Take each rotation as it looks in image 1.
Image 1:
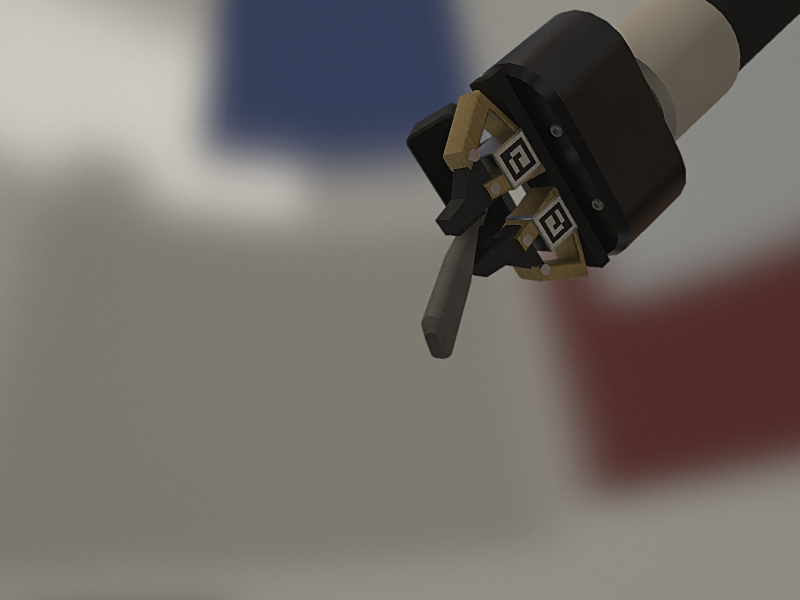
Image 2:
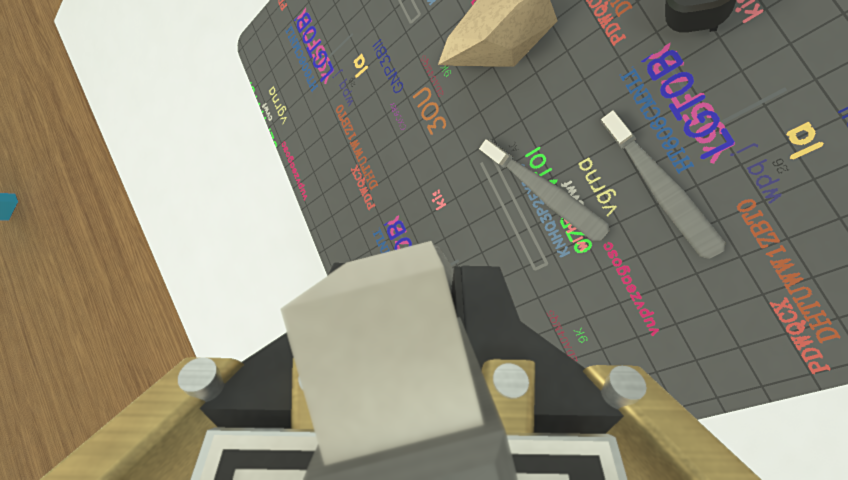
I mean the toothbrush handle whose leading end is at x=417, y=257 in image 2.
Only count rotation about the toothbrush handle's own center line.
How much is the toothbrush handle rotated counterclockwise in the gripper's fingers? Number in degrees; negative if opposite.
-16

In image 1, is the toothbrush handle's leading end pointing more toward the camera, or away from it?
toward
